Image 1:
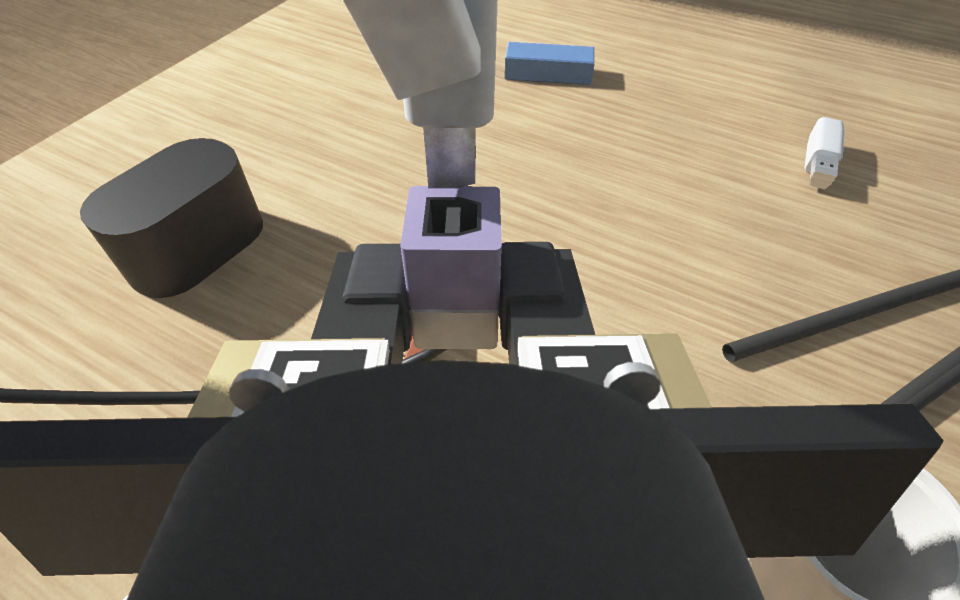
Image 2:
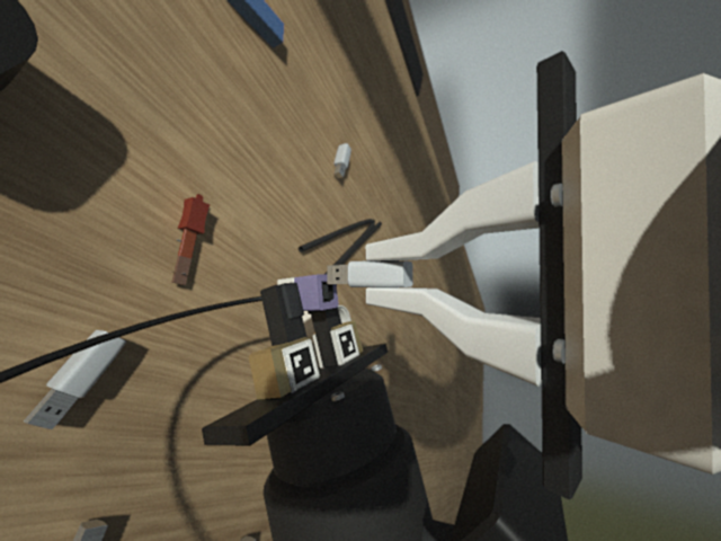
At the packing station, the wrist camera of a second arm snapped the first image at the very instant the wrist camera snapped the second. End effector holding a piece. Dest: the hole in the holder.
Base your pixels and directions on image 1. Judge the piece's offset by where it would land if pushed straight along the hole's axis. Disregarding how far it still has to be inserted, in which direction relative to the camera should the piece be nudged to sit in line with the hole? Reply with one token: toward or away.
toward
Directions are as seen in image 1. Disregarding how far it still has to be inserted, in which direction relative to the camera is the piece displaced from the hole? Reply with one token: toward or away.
away
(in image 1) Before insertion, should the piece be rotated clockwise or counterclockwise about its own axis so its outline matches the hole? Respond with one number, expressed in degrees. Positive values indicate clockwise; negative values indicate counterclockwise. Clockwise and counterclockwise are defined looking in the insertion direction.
0
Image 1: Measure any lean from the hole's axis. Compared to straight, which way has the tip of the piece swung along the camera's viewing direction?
Away from the camera
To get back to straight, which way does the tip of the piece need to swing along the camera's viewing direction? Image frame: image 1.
Toward the camera
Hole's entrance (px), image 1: [452, 216]
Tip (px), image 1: [452, 172]
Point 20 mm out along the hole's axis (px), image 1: [447, 92]
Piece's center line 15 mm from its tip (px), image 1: [449, 87]
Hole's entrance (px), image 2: [328, 291]
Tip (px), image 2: [331, 274]
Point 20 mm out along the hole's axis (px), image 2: [366, 287]
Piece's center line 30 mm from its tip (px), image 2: [393, 274]
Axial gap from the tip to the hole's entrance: 2.8 mm
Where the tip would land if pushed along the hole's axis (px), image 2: [326, 275]
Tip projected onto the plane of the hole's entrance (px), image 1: [453, 187]
